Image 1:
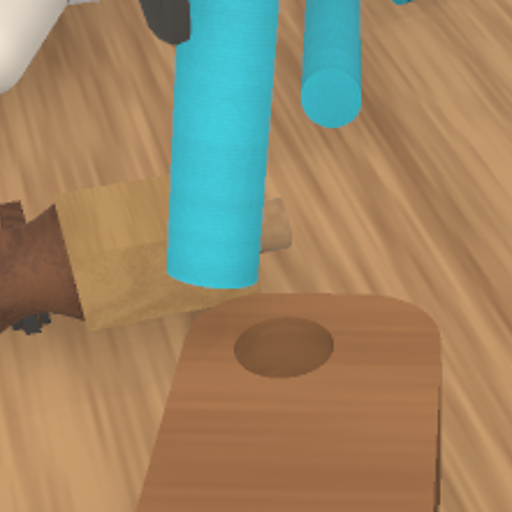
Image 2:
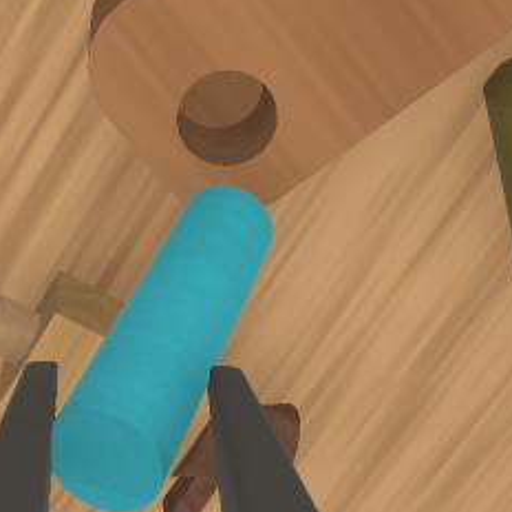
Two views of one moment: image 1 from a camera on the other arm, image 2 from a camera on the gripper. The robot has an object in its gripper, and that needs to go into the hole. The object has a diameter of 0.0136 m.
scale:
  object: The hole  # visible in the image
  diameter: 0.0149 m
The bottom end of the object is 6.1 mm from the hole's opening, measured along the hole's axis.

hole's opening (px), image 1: [284, 346]
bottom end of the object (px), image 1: [212, 274]
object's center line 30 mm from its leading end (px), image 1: [225, 62]
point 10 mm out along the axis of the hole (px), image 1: [277, 290]
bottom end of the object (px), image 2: [227, 226]
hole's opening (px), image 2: [227, 118]
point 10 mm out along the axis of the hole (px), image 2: [234, 142]
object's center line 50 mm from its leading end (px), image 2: [111, 446]
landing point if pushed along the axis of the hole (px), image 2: [223, 210]
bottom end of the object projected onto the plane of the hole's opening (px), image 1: [217, 308]
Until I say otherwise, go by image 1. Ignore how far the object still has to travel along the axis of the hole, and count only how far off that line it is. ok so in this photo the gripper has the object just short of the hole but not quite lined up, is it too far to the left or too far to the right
too far to the left
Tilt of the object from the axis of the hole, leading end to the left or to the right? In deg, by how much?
left, 12°
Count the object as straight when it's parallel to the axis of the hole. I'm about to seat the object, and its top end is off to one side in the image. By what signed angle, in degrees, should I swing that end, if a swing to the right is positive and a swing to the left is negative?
-12°
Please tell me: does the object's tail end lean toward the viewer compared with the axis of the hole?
no
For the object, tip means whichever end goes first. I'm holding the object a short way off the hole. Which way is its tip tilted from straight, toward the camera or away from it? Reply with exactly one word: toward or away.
toward
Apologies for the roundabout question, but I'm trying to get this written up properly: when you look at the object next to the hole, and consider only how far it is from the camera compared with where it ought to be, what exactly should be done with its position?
Move it closer to the camera
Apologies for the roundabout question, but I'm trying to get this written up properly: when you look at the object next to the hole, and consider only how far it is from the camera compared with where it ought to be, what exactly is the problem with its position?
It's too far from the camera
